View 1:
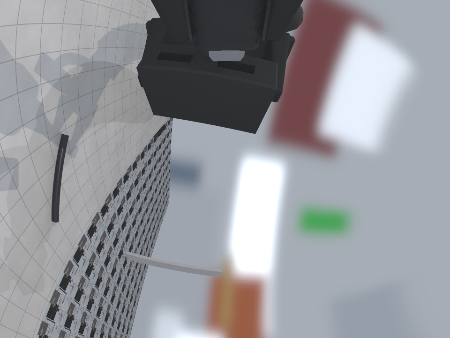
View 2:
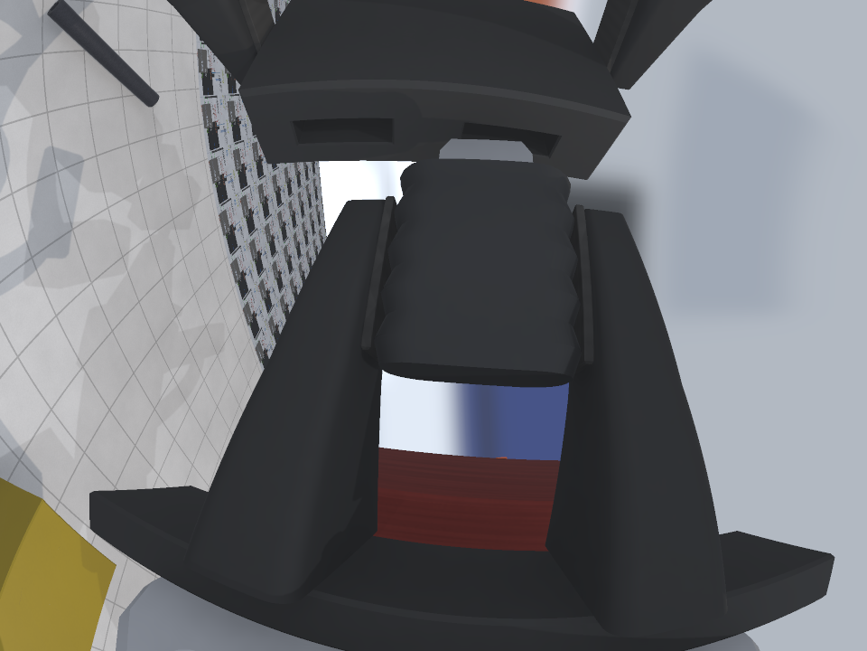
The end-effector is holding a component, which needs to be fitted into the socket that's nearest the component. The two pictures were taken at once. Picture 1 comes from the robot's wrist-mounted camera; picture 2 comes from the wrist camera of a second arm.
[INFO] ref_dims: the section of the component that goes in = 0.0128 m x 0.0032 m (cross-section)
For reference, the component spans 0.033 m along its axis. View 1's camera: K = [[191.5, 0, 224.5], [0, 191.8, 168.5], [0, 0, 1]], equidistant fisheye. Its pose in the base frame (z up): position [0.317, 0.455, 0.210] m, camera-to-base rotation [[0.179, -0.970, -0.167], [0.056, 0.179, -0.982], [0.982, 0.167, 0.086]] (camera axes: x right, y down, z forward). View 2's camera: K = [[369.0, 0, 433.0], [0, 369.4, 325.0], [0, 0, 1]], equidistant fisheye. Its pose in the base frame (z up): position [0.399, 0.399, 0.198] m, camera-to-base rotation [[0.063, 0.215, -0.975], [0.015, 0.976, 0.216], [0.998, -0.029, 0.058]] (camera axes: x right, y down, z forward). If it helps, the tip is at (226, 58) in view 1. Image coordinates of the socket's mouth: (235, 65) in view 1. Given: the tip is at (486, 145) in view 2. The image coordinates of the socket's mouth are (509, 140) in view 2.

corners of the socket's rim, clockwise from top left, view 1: (218, 58), (254, 65), (253, 73), (215, 66)
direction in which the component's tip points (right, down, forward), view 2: [0.09, -0.95, 0.28]

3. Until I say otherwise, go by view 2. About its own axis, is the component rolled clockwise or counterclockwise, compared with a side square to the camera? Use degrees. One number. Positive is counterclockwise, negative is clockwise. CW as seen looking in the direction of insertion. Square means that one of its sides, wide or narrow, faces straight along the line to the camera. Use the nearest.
0.0
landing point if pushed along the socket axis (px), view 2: (485, 136)
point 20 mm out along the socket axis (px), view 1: (244, 21)
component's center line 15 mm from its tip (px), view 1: (226, 25)

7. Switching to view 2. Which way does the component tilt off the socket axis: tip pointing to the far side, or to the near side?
far side

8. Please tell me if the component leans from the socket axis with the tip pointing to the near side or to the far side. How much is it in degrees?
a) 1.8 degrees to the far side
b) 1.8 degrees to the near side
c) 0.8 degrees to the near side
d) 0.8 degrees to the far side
a
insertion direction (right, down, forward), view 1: [-0.10, 0.31, 0.94]
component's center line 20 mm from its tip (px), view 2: (482, 267)
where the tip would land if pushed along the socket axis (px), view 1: (226, 62)
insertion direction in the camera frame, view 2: [-0.01, -0.96, 0.28]

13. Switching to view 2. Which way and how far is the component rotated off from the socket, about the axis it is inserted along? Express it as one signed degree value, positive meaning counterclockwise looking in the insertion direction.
+11.2°

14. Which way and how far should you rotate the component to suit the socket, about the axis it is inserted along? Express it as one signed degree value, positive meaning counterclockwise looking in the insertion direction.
-11.2°

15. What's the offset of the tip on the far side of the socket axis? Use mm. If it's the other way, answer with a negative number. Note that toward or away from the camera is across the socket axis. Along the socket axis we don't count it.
-1.7
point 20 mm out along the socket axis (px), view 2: (526, 256)

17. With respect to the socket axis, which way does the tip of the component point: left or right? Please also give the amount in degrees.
5.5 degrees right

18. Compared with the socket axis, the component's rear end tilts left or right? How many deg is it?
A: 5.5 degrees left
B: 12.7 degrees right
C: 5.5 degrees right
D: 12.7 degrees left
A
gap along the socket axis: 2.1 mm
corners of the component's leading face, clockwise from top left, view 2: (451, 138), (521, 141), (520, 153), (452, 150)

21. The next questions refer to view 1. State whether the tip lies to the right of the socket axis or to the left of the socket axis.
left

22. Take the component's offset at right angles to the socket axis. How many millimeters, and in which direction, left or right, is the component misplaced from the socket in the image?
3.9 mm, left

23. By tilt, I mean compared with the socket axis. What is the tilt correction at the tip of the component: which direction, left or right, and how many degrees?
Left, 5.8°
